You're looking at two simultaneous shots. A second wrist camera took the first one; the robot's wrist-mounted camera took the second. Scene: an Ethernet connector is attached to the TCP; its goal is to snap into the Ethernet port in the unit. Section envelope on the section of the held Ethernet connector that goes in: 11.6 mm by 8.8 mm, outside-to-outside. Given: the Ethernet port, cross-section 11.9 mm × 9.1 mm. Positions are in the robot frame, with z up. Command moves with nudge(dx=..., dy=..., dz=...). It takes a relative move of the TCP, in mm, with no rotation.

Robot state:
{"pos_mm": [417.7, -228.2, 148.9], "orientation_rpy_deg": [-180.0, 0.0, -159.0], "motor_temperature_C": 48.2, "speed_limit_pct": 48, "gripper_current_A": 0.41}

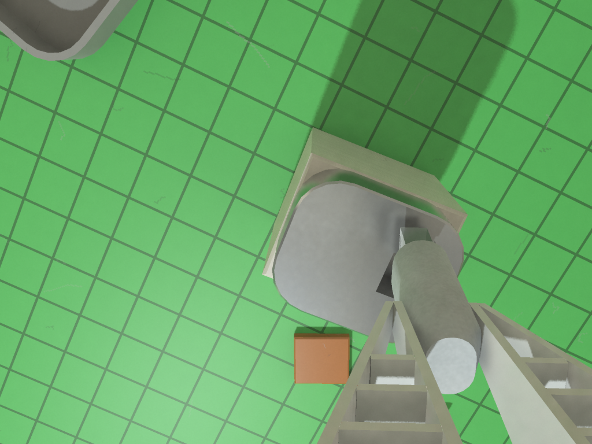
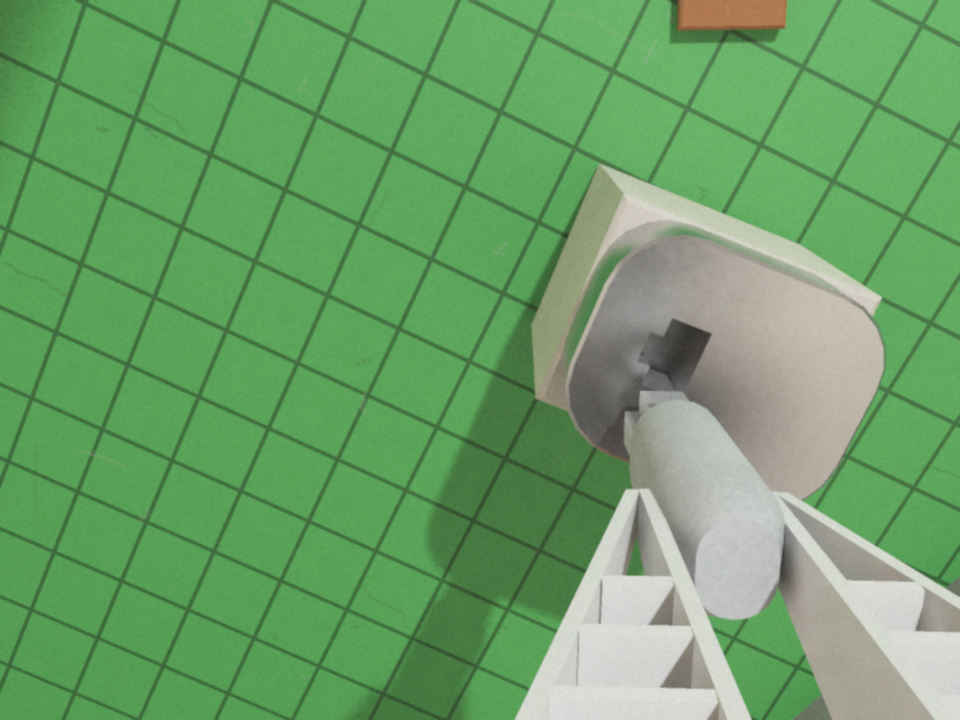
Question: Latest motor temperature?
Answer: 48.2 C

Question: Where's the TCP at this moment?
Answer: [417.7, -228.2, 148.9]

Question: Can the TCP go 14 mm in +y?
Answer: nudge(dx=0.0, dy=14.0, dz=0.0)
